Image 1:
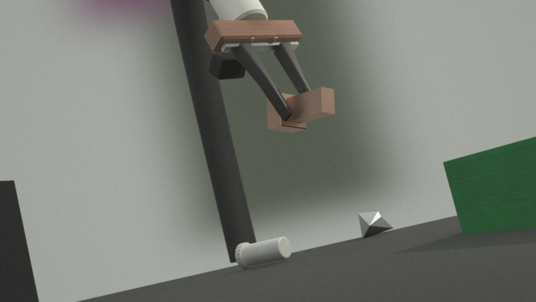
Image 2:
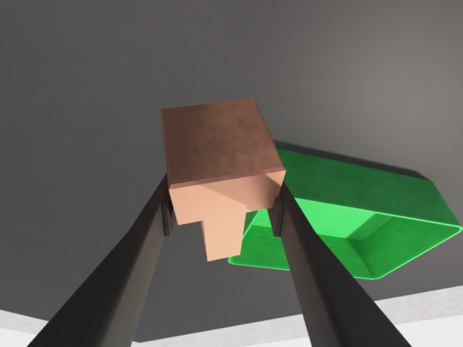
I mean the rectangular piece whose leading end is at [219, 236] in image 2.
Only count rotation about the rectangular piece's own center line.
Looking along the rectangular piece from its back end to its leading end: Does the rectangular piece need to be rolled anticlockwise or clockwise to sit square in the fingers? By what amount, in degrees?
Clockwise, 12°

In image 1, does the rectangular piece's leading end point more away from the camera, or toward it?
Toward

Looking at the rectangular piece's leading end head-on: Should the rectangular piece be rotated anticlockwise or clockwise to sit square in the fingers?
Anticlockwise
